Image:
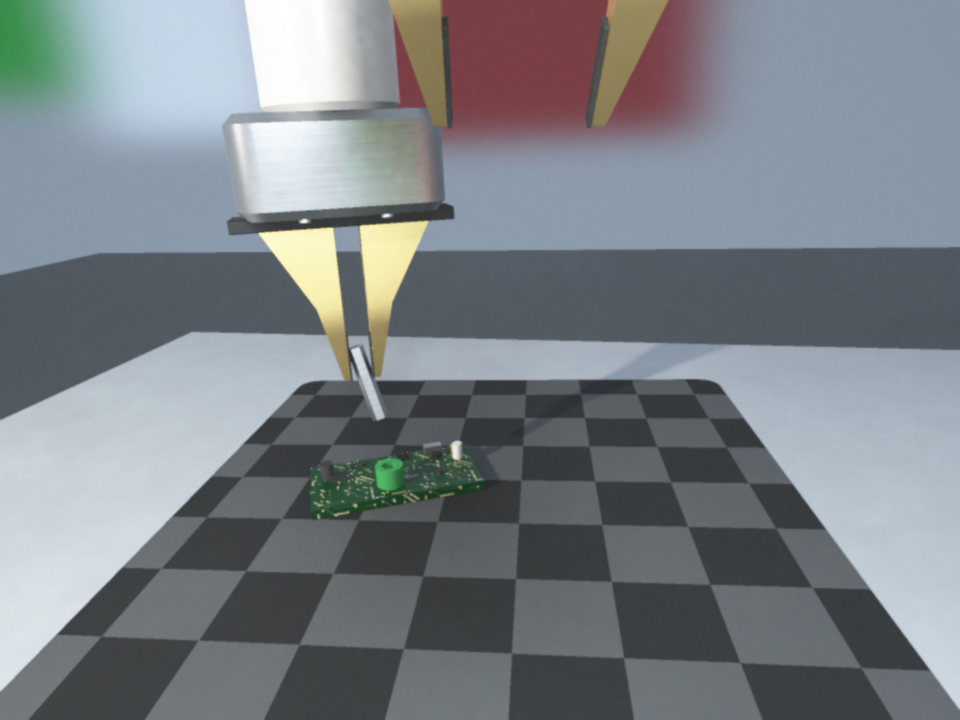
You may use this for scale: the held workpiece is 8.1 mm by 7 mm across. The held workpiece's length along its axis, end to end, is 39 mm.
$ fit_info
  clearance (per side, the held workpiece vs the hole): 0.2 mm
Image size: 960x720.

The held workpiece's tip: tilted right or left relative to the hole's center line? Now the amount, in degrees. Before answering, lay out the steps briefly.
Tip at (380,418)
30 mm back along its center line: (360,363)
If it were straight, that would be at (374,362)
The difference has a component of 14.6 px left
At about 2.07 px/mm, that's 14.6 / 2.07 = 7.1 mm
Its tail end leans asin(7.1 / 30) = 14° that way, so its tip points right
Answer: 14 degrees right
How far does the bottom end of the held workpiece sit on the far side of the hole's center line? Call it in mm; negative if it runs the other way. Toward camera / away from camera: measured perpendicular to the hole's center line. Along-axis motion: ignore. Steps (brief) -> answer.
Tip at (380,418), hole at (389,465)
Gap along the axis ≈ 28.3 mm
Pushed straight in, it lands at (386,467)
Its miss has a component of 2.2 px towards the camera
Scale that way ≈ 0.93 px/mm
Offset = 2.2 / 0.93 = 2.4 mm
Answer: -2.4
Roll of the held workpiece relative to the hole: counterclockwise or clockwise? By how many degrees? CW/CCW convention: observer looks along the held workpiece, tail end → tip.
Hard to tell from this view: somewhere between 22 degrees clockwise and 7 degrees counterclockwise. I'd look again from closer, or from another side.
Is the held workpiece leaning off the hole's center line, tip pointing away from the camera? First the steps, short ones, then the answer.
If it were straight, the held workpiece would be seen about 66° from end-on
It's seen about 76° from end-on
Its tail end leans 76 - 66 = 10° away from the camera, so its tip points towards the camera
Answer: no
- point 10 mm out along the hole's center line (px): (387,448)
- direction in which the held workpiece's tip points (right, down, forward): [0.30, 0.93, 0.20]
